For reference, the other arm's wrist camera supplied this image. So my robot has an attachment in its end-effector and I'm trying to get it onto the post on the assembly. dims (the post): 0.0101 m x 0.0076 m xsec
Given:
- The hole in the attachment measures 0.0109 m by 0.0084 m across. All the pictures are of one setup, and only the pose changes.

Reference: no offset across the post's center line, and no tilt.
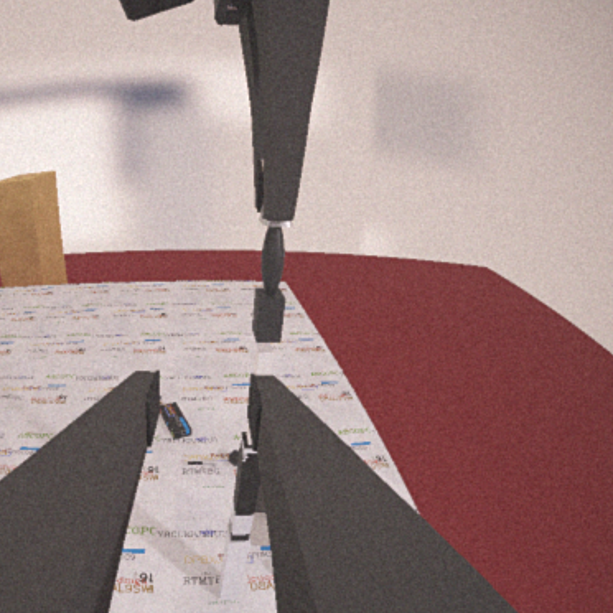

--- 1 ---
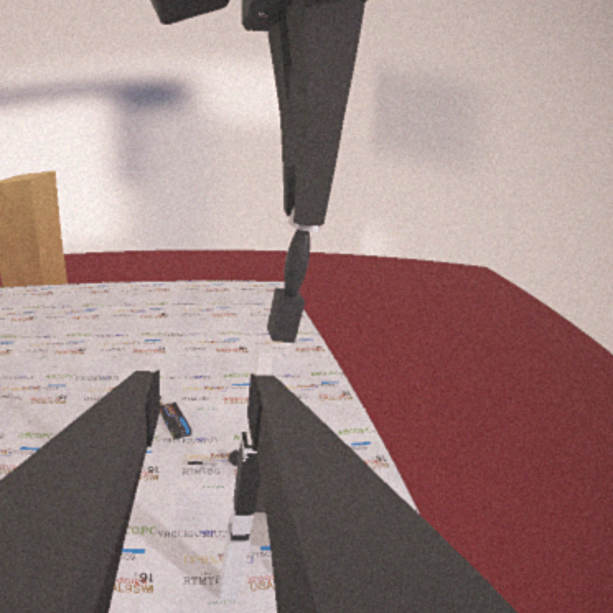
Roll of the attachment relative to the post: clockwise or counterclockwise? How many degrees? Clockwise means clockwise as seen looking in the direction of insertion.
0°

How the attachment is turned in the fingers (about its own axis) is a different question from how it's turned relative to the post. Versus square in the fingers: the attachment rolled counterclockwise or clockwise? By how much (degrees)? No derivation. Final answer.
Counterclockwise, 1°

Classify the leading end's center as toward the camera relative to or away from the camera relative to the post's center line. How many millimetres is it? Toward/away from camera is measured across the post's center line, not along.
Away, 5.3 mm

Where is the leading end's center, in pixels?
[280, 335]

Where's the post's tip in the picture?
[264, 347]

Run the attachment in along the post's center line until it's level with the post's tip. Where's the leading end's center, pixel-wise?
[279, 344]

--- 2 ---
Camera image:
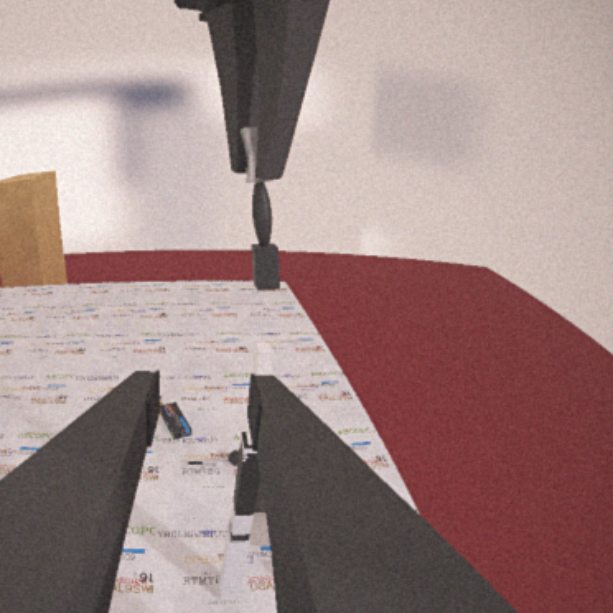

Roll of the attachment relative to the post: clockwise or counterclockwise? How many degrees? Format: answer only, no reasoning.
Clockwise, 1°

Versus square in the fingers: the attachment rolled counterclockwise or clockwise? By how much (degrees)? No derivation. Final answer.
Clockwise, 27°

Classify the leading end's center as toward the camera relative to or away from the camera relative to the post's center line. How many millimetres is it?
Away, 30.2 mm

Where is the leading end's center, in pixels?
[266, 286]

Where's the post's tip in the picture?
[264, 347]

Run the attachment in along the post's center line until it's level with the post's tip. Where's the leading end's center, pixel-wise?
[263, 322]

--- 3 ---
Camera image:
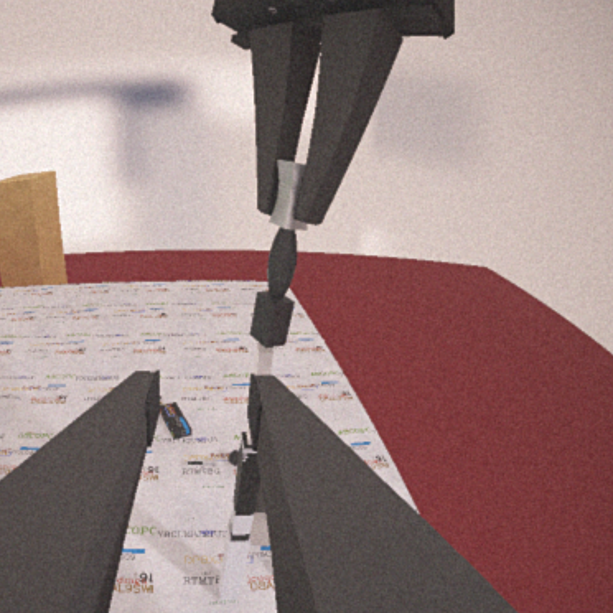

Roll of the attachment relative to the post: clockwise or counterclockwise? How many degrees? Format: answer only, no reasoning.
Counterclockwise, 24°

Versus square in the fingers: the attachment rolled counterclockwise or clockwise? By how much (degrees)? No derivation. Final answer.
Clockwise, 13°

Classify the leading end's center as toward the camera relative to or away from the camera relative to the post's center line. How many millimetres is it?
Toward, 4.7 mm

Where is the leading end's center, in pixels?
[267, 339]

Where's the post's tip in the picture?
[264, 347]

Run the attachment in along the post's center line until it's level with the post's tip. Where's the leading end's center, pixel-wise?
[266, 352]

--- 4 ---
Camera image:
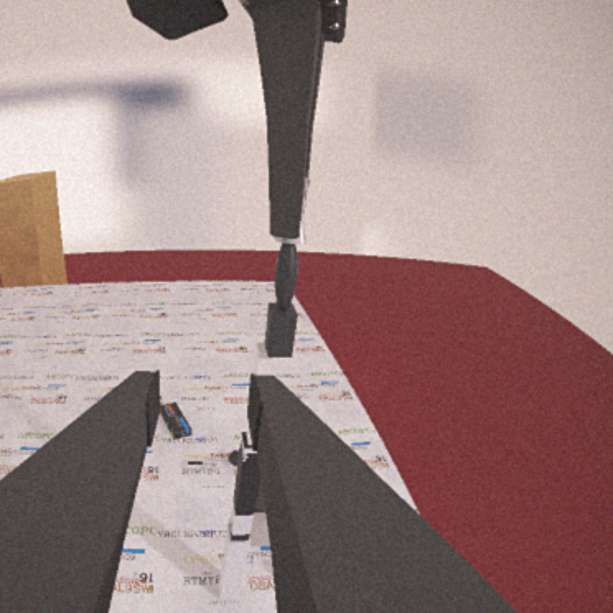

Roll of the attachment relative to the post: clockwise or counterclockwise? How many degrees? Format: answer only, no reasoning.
Clockwise, 4°

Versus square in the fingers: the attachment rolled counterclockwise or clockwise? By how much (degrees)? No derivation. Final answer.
Counterclockwise, 16°

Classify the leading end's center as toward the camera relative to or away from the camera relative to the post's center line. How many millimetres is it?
Toward, 1.4 mm

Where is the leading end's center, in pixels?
[277, 350]

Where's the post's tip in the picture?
[264, 347]

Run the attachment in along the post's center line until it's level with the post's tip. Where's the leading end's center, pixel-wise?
[277, 350]

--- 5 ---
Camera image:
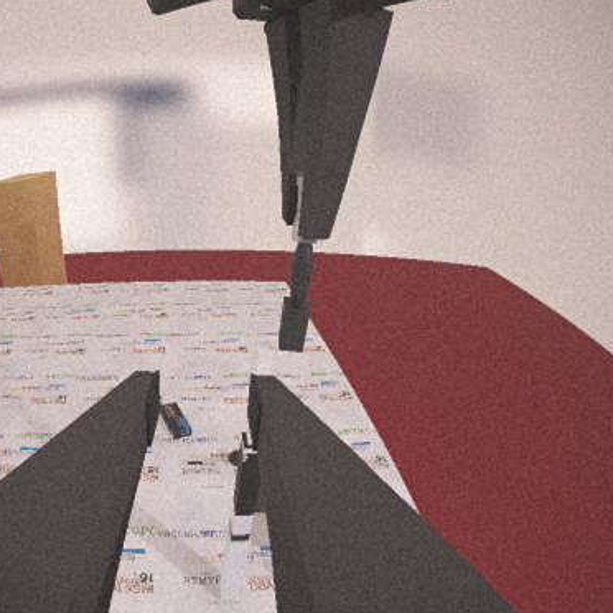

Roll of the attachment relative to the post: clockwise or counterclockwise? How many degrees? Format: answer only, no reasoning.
Clockwise, 11°

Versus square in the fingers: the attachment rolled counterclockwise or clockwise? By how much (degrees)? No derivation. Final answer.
Clockwise, 18°

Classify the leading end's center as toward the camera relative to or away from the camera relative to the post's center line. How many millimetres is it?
Away, 4.2 mm

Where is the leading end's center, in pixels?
[290, 343]

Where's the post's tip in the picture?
[264, 347]

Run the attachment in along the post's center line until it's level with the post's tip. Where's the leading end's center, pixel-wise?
[289, 347]

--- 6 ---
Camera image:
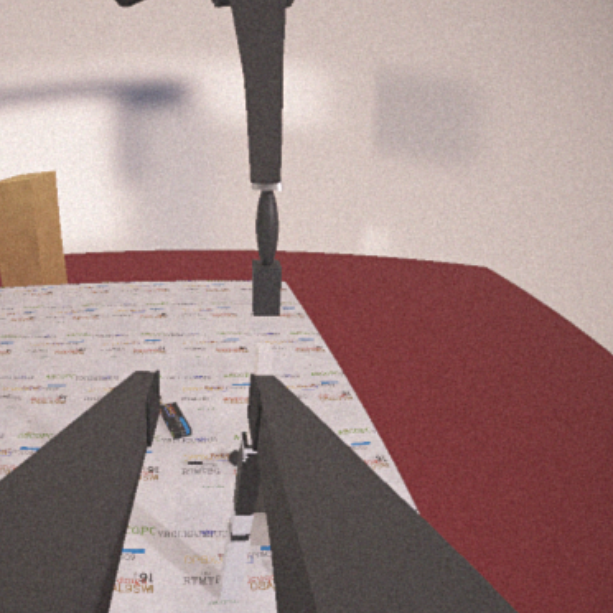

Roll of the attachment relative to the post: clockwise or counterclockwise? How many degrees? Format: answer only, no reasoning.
Clockwise, 6°

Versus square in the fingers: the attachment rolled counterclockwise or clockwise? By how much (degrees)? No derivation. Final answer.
Counterclockwise, 3°

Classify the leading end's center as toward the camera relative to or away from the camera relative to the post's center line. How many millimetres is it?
Toward, 4.4 mm

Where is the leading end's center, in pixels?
[265, 310]

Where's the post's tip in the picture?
[264, 347]

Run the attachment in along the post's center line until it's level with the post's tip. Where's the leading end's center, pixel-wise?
[261, 351]

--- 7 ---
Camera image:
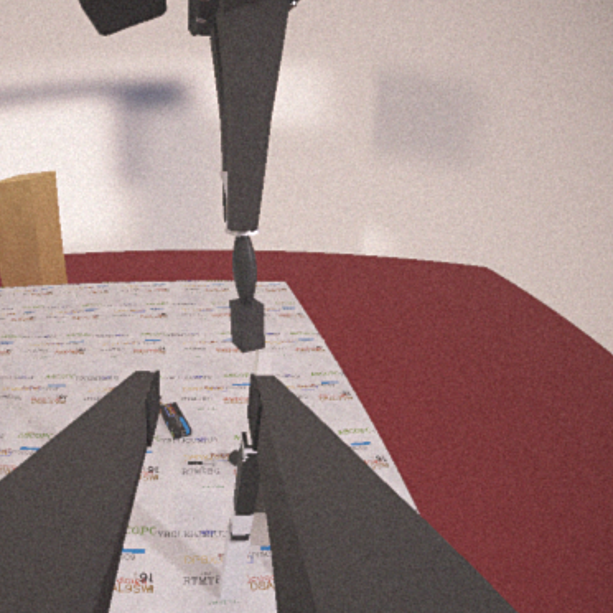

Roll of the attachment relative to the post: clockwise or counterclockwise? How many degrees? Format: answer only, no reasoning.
Counterclockwise, 16°

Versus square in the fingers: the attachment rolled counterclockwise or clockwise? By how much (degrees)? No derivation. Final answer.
Counterclockwise, 16°

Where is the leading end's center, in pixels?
[247, 345]

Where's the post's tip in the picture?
[264, 347]

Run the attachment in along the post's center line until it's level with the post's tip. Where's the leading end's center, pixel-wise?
[247, 347]
